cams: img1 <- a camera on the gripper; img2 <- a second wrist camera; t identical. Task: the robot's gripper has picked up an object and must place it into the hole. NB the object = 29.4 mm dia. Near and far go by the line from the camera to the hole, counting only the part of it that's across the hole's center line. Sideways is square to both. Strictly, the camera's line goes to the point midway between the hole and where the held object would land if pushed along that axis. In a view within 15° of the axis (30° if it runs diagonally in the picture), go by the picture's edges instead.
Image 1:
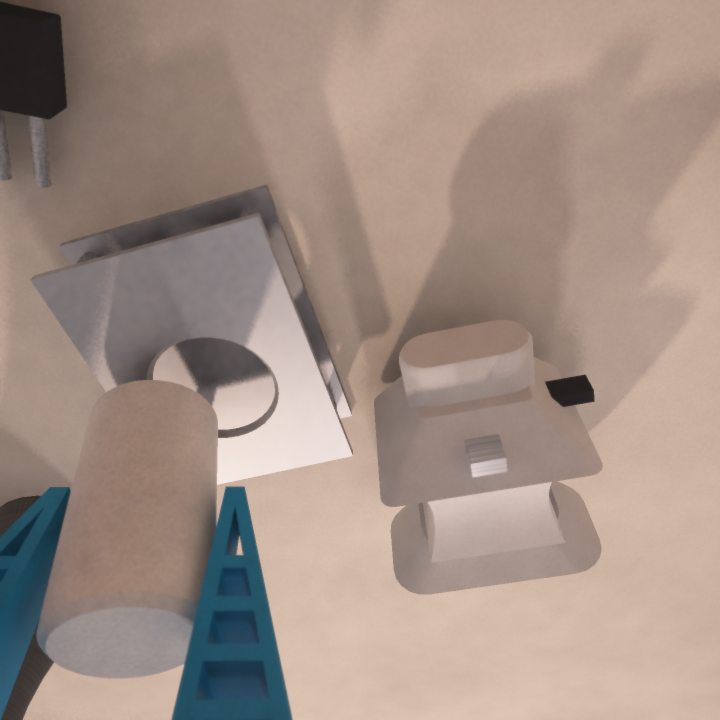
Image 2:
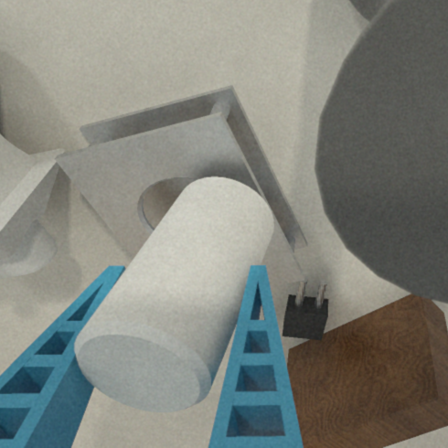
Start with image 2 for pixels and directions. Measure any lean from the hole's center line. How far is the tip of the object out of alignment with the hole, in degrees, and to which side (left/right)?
8.9 degrees, right
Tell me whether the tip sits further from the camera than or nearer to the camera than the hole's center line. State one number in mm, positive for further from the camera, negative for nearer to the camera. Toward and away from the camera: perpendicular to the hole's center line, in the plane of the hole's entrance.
-10.1
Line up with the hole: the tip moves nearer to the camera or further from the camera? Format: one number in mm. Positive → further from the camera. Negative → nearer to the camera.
10.1
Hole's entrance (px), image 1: x=213, y=390
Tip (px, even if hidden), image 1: x=155, y=420
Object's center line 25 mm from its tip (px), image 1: x=145, y=505
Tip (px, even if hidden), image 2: x=227, y=214
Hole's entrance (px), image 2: x=189, y=217
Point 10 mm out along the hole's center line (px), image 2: x=181, y=239
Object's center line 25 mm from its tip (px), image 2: x=195, y=274
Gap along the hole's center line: 4.8 mm
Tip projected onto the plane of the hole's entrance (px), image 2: x=230, y=204
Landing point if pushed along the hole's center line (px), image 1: x=160, y=407
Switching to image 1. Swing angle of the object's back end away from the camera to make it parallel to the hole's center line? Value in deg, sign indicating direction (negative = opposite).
-1.0
